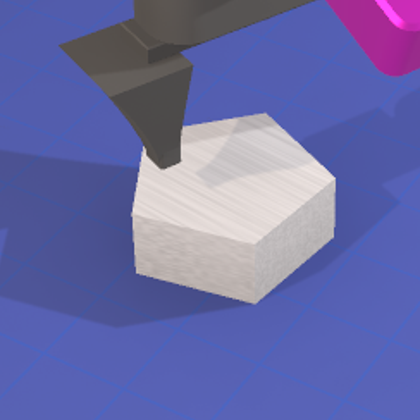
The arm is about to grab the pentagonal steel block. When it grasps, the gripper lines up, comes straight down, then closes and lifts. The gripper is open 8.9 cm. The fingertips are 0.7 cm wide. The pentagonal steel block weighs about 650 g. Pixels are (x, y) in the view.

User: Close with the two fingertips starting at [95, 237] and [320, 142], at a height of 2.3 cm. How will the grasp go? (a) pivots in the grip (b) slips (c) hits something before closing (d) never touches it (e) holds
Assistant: e
